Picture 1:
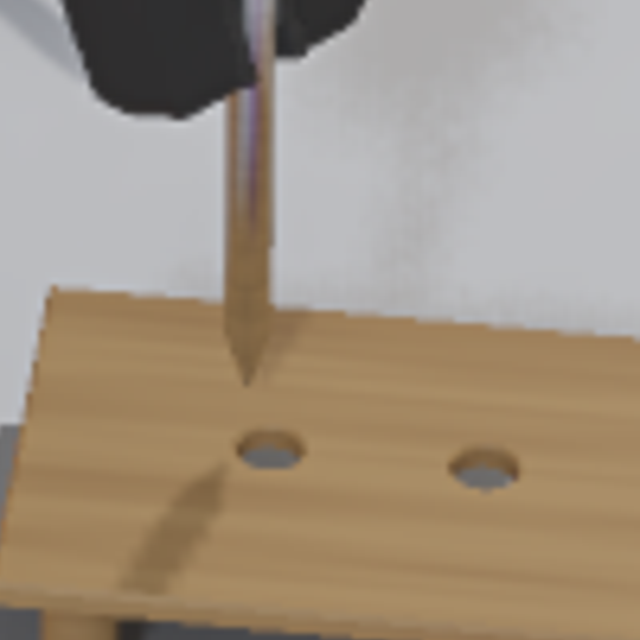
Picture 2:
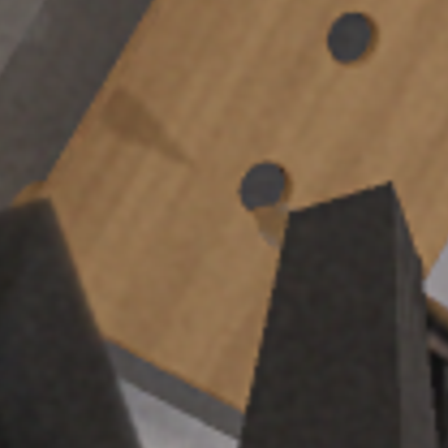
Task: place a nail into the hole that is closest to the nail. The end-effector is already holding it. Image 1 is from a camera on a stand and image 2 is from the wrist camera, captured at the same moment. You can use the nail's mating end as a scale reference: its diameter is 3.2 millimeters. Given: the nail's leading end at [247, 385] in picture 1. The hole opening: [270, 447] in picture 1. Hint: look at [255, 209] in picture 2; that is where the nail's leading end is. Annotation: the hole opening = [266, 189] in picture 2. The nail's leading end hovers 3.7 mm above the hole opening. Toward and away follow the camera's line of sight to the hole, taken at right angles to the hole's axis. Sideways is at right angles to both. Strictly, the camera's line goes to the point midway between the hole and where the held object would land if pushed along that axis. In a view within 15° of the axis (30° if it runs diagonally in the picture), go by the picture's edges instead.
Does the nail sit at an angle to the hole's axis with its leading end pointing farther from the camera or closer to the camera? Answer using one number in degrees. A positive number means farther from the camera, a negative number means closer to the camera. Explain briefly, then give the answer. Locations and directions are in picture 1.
If it were straight, the nail would be seen about 52° from end-on
It's seen about 51° from end-on
Its back end leans 52 - 51 = 1° closer to the camera, so its leading end points farther from the camera
So: 1
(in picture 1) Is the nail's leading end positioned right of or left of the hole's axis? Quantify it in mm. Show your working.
Leading end at [247, 385], hole at [270, 447]
Gap along the axis ≈ 3.7 mm
Pushed straight in, it lands at [244, 430]
Its miss has a component of 26.0 px left
Scale that way ≈ 15.33 px/mm
Offset = 26.0 / 15.33 = 1.7 mm
So: 1.7 mm left
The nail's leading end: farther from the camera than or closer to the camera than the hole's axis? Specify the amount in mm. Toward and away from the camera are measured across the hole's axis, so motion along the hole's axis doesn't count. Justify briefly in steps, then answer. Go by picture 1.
Picture 1: leading end at [247, 385], hole at [270, 447]
Picture 2: leading end at [255, 209], hole at [266, 189]
Let g be the gap along the axis, d the offset away from picture 1's camera, and s the offset to the right in picture 1
s ≈ -1.7 mm
In picture 1 it looks 4.0 mm out along the axis: 0.79 g + 0.61 d = 4.0
In picture 2 it looks 0.0 mm out along the axis: 0.4 g - 0.92 d - 0.04 s = 0.0
Solving: g = 3.7 mm, d = 1.7 mm
So: 1.7 mm farther
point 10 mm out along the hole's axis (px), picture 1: [275, 326]
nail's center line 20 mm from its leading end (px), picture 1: [249, 144]
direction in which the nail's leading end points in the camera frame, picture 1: [0.02, 0.79, 0.62]
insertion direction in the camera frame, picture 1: [-0.01, 0.81, 0.59]
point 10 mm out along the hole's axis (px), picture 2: [311, 215]
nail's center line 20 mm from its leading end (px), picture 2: [356, 276]
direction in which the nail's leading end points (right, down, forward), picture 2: [-0.41, -0.13, 0.90]
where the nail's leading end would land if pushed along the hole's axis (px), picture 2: [239, 200]
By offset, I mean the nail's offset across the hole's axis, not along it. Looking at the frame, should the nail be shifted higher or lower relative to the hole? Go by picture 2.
Higher
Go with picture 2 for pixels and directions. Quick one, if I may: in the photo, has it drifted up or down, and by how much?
Down, 1.8 mm
